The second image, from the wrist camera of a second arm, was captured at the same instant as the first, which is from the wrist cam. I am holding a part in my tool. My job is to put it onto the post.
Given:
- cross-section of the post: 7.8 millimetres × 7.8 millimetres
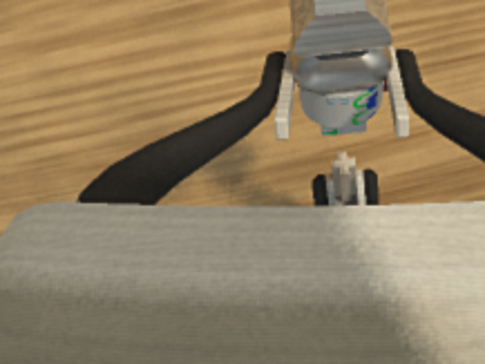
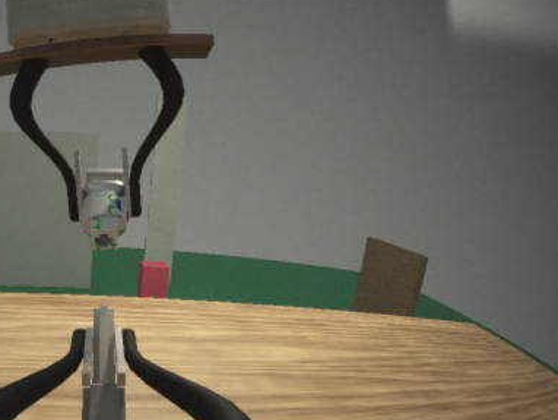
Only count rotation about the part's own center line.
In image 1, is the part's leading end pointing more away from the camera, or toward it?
Away
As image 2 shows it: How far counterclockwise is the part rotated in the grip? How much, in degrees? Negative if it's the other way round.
-6
